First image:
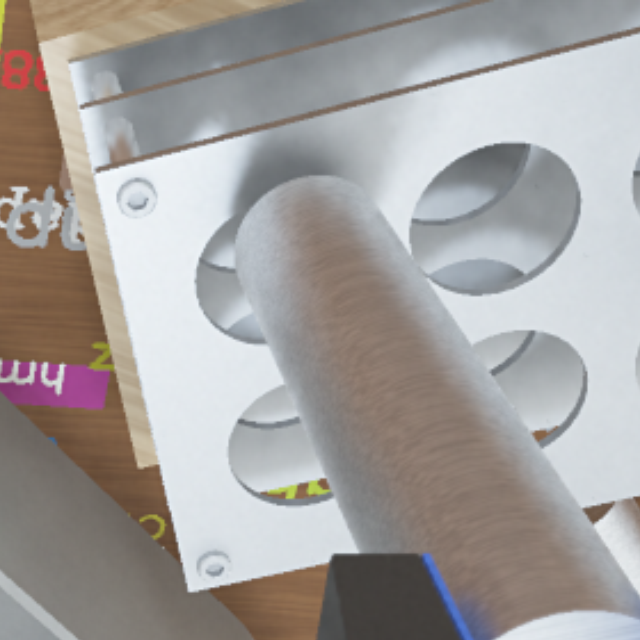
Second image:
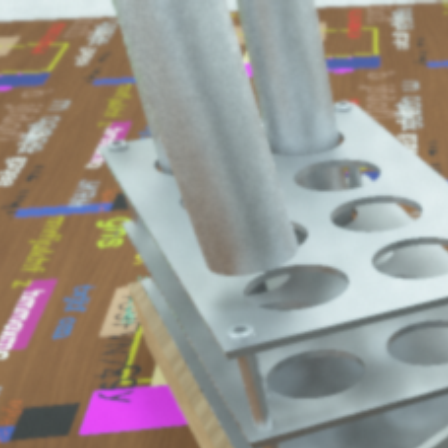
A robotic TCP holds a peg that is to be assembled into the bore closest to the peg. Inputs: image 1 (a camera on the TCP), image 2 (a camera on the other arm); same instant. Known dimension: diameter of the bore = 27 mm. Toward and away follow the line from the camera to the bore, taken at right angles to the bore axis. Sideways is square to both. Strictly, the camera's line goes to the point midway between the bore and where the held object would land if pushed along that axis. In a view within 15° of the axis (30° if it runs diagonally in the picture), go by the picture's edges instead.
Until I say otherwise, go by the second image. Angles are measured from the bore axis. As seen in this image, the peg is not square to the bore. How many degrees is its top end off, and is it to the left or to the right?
4 degrees, to the left
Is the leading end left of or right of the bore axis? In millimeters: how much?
Left, 9.2 mm
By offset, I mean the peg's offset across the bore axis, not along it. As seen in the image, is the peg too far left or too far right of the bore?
Too far left
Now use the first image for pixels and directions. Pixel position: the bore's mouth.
(277, 274)
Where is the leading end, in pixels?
(309, 247)
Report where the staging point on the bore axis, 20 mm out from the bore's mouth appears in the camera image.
(302, 334)
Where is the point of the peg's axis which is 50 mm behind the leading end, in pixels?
(390, 395)
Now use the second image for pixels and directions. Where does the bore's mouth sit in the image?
(297, 286)
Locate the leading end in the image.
(252, 254)
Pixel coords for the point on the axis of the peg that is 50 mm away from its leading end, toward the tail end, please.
(184, 47)
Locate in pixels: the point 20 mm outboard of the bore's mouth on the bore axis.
(280, 211)
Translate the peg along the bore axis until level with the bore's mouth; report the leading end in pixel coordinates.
(260, 287)
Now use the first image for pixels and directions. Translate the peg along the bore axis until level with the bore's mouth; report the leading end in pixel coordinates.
(298, 221)
